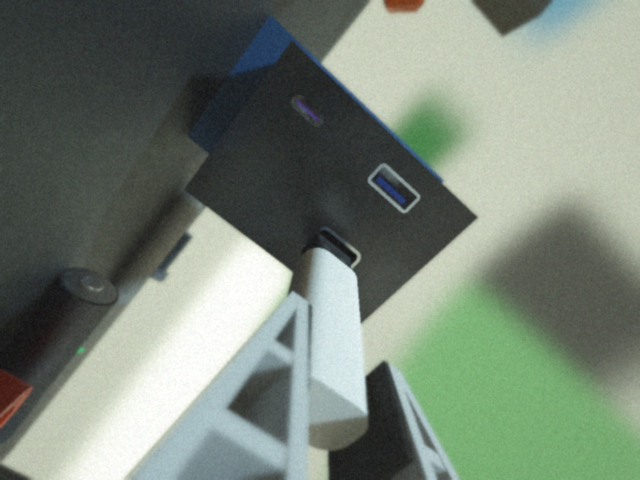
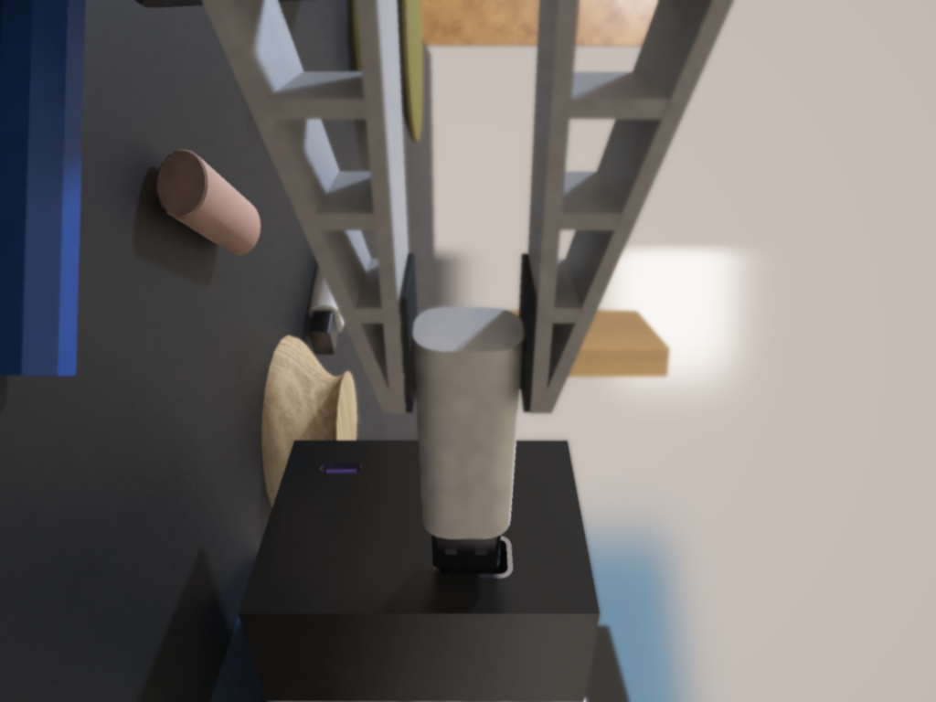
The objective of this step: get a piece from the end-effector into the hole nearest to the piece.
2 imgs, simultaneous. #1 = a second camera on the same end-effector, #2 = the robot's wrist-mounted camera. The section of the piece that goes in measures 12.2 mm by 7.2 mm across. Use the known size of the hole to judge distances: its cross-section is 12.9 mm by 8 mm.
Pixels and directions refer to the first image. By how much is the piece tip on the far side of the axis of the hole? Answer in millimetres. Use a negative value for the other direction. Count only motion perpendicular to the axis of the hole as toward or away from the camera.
-0.2
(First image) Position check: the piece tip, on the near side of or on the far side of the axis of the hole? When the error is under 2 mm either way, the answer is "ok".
ok
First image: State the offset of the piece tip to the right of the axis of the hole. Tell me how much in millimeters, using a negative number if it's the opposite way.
-1.6
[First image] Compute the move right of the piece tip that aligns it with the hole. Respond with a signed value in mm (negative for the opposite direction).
1.6
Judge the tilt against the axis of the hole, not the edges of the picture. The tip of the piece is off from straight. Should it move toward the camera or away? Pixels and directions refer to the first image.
away
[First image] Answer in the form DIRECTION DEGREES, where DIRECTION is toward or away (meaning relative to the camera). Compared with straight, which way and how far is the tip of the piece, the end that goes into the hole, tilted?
toward 2
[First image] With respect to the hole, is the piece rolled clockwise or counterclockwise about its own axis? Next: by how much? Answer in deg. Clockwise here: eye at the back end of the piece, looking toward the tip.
0°
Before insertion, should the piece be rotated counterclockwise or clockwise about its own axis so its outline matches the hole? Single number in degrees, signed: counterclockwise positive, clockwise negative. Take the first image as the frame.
0
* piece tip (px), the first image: (326, 255)
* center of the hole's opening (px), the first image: (332, 252)
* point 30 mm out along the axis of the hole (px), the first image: (332, 314)
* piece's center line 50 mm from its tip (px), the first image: (314, 412)
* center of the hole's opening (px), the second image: (473, 556)
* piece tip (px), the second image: (465, 552)
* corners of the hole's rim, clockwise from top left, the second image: (439, 539), (506, 539), (508, 574), (438, 574)
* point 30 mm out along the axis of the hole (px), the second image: (473, 436)
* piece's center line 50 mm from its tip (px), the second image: (468, 330)
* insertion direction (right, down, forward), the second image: [0.00, 0.83, 0.56]
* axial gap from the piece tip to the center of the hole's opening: 2.3 mm
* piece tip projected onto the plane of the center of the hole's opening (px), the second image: (465, 560)
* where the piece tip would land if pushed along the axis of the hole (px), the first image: (326, 251)
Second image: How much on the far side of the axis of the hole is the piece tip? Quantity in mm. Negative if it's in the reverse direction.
-0.9
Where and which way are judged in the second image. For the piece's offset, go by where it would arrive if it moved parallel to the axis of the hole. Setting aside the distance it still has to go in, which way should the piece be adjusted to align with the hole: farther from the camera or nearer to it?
Farther
